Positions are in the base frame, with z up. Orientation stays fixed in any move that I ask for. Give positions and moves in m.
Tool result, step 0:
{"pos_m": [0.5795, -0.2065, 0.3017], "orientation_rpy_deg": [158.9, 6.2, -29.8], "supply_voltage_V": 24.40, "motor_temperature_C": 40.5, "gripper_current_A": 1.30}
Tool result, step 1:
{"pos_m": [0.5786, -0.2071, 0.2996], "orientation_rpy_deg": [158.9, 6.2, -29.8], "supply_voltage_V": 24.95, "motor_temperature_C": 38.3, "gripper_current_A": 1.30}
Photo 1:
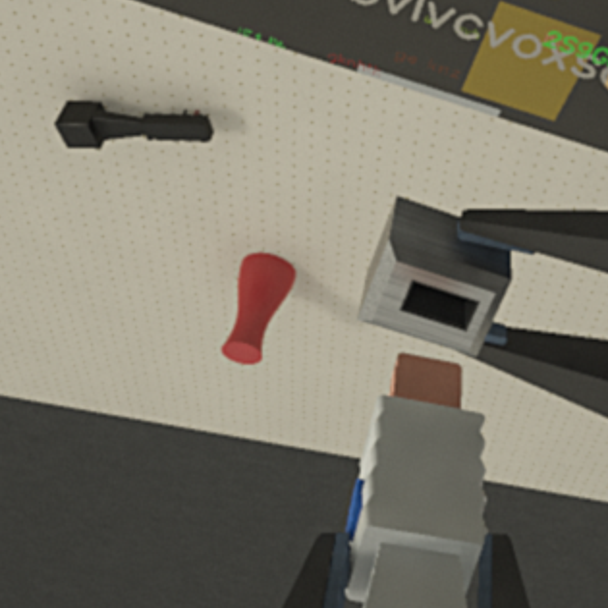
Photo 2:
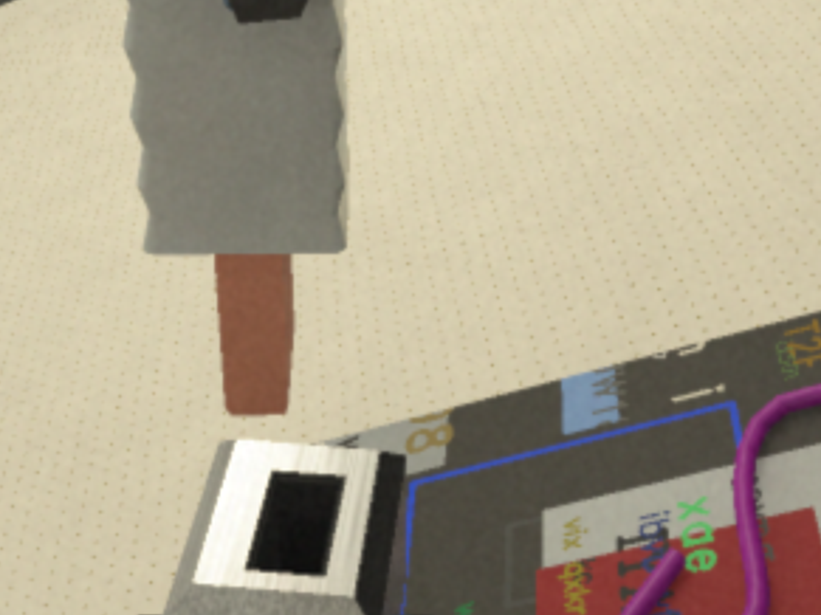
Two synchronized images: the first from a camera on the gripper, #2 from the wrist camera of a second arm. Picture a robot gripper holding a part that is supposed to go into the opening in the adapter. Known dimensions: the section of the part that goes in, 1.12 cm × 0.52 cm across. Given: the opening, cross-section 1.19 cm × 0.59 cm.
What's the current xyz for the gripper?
[0.5786, -0.2071, 0.2996]
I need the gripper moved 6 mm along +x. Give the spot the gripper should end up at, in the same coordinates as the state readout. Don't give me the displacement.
[0.5846, -0.2071, 0.2996]
